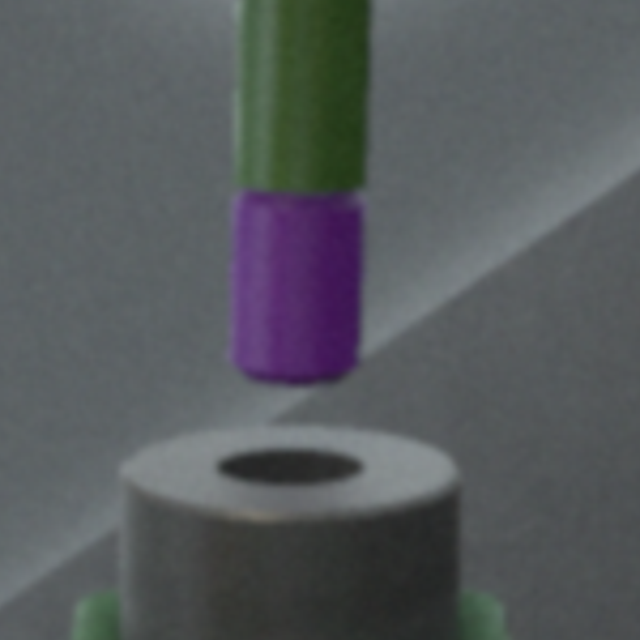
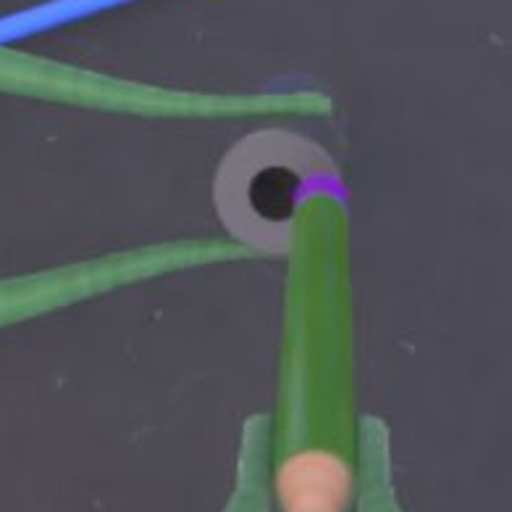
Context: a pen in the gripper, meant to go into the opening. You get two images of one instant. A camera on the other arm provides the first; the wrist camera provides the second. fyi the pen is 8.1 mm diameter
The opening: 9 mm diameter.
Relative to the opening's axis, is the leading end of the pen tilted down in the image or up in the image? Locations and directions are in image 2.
Up
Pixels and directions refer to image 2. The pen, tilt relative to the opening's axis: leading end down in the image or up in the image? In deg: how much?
Up, 2°
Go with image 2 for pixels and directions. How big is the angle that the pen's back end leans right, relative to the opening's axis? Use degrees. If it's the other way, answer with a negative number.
1
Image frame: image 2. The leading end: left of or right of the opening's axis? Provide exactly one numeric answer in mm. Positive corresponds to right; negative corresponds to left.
7.1
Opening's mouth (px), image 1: (290, 466)
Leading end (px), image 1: (294, 377)
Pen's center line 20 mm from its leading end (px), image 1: (304, 53)
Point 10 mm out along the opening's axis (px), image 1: (290, 301)
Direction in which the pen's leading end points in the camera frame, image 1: [-0.03, 0.98, 0.18]
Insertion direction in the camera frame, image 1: [0.00, 0.98, 0.20]
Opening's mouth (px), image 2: (276, 193)
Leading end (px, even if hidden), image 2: (320, 198)
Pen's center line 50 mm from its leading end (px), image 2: (318, 297)
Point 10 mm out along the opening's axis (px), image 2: (273, 208)
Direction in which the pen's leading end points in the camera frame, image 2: [0.01, -0.28, 0.96]
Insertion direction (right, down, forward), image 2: [0.04, -0.26, 0.97]
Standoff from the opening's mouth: 3.8 mm
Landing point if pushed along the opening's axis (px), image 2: (321, 193)
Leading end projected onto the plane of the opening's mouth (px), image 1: (294, 437)
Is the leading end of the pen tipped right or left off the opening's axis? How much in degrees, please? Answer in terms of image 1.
Left, 2°
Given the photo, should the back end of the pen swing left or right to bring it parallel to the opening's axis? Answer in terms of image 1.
Left
